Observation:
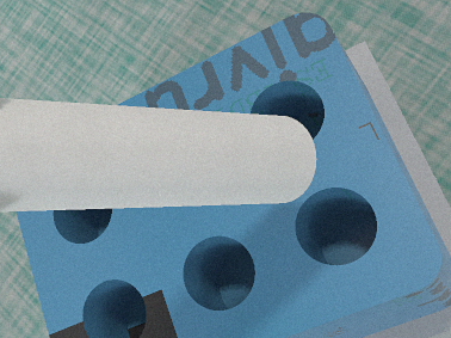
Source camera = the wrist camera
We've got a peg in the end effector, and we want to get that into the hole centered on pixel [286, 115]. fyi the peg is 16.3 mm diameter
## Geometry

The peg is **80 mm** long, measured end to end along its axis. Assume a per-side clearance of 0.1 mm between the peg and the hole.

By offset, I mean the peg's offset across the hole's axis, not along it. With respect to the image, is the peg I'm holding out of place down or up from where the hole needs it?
down
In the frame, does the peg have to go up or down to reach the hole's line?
It has to go up in the frame.
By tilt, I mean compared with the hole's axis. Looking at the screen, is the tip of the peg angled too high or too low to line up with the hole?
Too high
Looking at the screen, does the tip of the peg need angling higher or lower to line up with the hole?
Lower
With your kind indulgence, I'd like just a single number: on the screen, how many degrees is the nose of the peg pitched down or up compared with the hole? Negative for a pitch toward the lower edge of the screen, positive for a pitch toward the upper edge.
+9°
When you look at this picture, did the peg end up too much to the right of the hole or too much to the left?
right
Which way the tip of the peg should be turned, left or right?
It should be turned to the left.
